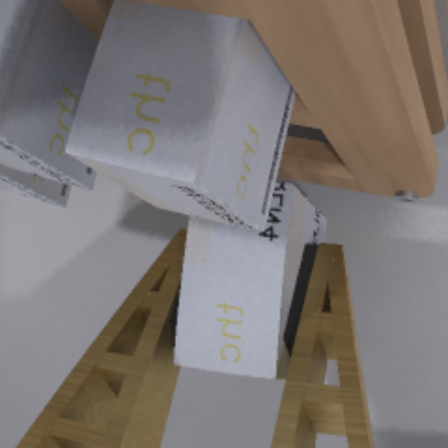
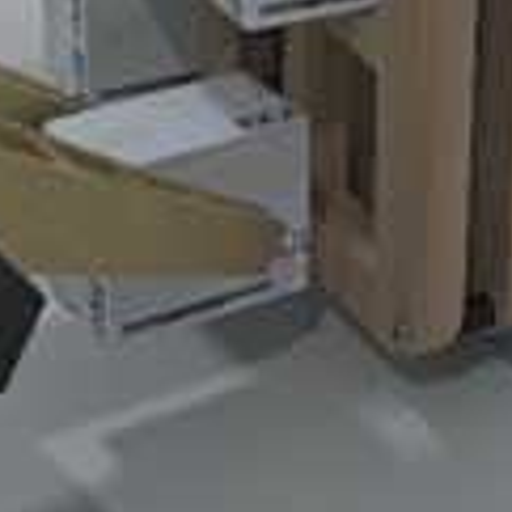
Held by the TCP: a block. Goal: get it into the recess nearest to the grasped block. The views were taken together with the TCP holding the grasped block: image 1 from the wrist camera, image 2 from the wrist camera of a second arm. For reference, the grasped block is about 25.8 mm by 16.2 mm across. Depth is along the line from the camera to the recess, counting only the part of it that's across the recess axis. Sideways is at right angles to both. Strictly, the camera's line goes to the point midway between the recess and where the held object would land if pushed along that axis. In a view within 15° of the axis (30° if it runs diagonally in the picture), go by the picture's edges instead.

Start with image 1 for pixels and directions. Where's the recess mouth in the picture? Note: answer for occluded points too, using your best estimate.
(281, 147)
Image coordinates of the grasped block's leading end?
(265, 198)
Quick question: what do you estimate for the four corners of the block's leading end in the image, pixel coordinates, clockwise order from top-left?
(195, 174), (292, 182), (326, 217), (244, 210)
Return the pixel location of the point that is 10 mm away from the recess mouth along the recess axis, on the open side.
(268, 204)
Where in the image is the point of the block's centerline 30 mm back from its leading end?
(249, 374)
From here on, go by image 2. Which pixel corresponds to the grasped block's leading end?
(276, 178)
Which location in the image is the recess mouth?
(339, 141)
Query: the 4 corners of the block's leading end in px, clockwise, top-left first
(245, 70), (310, 117), (308, 286), (245, 236)
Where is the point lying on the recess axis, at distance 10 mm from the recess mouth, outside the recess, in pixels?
(271, 157)
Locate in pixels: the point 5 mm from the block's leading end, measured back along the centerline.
(244, 187)
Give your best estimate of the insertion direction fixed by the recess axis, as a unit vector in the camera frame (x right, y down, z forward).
[0.83, -0.21, 0.51]
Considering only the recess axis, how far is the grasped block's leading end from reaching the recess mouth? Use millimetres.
8.1 mm
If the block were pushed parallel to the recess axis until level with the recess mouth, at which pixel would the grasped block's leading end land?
(330, 166)
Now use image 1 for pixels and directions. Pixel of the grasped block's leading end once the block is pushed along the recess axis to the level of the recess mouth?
(275, 153)
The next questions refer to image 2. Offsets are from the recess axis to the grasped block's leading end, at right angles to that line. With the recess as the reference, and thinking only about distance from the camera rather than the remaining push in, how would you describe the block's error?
Further from the camera than the target
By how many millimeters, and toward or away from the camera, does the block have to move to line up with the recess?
4.6 mm toward the camera.
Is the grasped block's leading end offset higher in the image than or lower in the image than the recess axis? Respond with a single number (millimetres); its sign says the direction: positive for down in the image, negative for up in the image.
+3.0
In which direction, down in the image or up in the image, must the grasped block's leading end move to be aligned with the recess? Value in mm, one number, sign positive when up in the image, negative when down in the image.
+3.0
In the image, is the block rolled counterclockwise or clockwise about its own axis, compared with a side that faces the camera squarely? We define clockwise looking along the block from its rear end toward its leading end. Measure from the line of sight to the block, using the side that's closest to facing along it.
Clockwise
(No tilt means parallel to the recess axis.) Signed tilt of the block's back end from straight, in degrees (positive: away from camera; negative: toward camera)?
-5°
